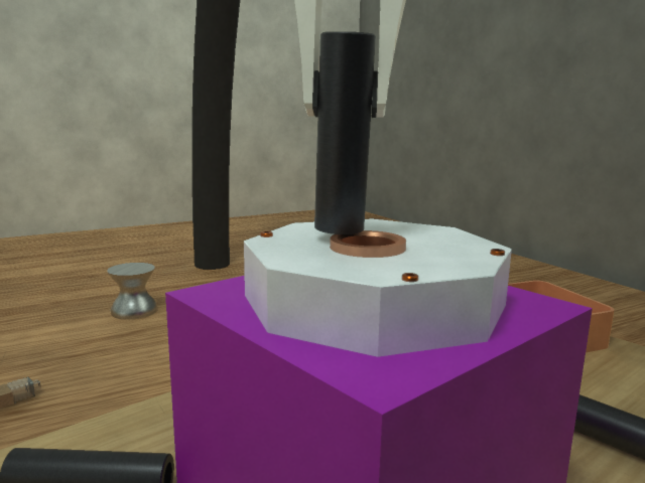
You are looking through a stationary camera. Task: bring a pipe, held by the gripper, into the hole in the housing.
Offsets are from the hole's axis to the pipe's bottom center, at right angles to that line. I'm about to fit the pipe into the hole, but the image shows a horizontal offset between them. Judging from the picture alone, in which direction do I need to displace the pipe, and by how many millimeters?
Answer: Right, 12.9 mm.

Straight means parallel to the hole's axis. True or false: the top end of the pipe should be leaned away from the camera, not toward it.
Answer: True

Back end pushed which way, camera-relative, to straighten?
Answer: Away from the camera.

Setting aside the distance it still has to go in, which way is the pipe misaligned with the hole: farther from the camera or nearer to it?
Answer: Farther
